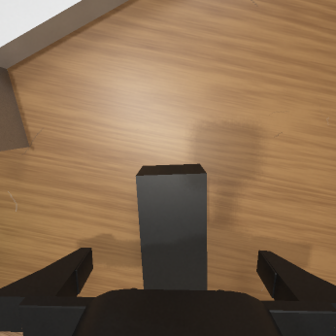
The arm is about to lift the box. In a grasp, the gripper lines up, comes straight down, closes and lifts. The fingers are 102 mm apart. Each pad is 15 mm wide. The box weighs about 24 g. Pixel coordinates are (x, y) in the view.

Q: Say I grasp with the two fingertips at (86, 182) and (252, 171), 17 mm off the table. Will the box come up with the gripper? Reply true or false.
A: true
